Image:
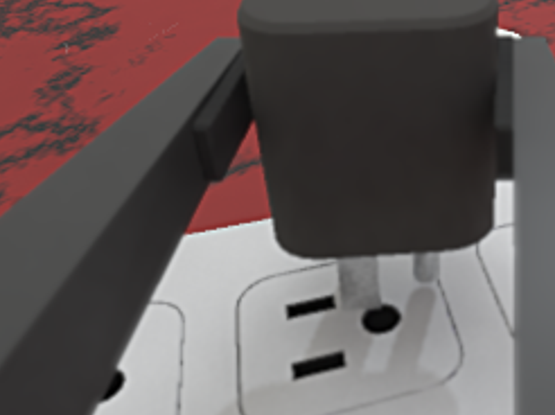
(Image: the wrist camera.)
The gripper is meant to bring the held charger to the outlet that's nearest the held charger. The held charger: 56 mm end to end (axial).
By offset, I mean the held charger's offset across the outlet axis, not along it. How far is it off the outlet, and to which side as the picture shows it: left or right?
8.8 mm to the right
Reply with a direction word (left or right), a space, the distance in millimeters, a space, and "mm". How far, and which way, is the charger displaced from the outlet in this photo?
right 8.8 mm
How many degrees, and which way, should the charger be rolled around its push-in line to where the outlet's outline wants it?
12° counterclockwise.
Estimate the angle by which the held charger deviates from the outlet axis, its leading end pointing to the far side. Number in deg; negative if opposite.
0
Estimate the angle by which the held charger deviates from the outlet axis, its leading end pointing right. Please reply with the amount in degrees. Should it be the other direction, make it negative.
-1
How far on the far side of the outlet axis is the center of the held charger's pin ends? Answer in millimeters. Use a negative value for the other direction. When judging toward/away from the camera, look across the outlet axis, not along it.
7.6
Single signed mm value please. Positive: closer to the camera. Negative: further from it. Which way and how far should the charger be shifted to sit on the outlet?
7.6
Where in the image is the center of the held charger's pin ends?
(393,278)
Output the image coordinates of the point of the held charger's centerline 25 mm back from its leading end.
(384,162)
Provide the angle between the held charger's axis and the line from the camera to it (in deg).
46
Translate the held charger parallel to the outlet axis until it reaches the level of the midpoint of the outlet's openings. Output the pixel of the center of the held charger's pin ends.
(394,285)
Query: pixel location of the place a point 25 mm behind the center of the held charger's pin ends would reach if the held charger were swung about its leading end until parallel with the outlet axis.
(382,163)
